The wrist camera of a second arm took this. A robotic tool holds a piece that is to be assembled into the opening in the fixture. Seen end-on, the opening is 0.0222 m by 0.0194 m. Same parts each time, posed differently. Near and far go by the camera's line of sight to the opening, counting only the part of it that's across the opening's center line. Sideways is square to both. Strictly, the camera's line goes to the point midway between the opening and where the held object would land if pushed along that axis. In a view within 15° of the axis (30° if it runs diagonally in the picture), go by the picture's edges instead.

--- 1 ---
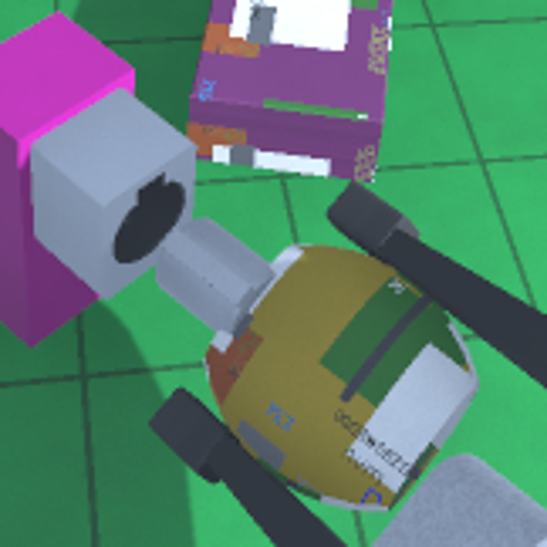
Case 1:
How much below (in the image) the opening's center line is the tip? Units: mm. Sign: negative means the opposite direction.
0.1
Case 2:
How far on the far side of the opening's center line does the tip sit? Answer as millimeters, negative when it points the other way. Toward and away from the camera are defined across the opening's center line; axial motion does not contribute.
-0.1

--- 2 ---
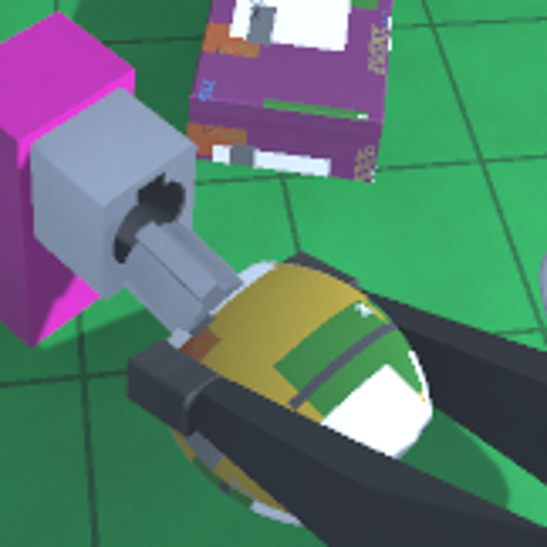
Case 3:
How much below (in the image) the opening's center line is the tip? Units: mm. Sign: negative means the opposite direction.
4.3
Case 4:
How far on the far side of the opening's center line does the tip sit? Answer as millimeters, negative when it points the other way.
-3.1

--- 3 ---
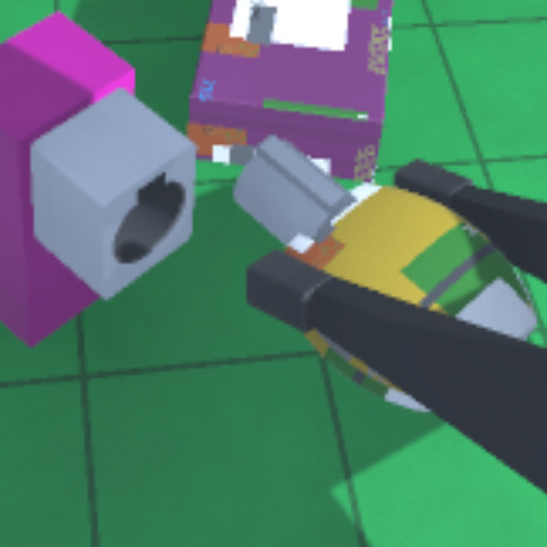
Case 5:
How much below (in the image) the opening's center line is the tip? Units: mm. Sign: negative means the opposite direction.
-22.9
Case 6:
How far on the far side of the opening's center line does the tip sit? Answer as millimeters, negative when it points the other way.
11.8

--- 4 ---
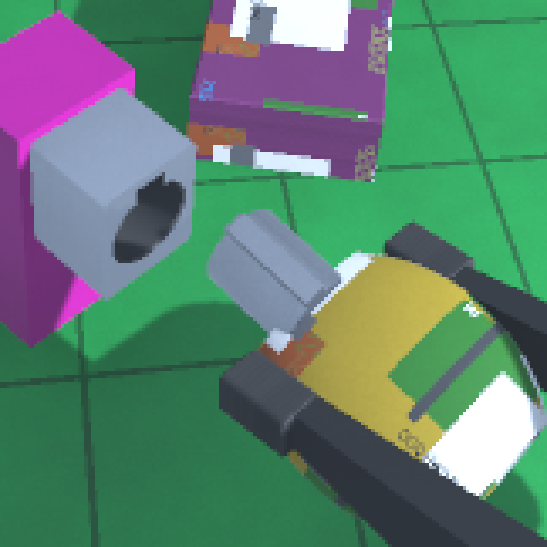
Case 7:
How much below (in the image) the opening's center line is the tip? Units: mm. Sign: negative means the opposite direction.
-8.0
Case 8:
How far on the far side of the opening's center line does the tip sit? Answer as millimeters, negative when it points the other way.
-14.2

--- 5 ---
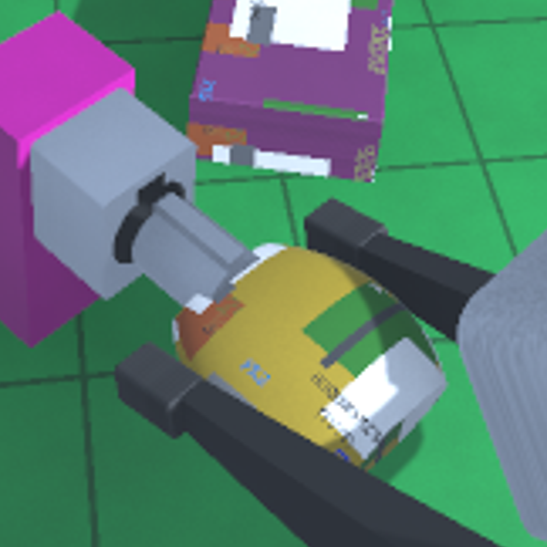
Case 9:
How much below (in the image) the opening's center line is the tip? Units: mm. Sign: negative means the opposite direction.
0.0
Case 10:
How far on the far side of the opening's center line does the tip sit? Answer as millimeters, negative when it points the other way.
0.0
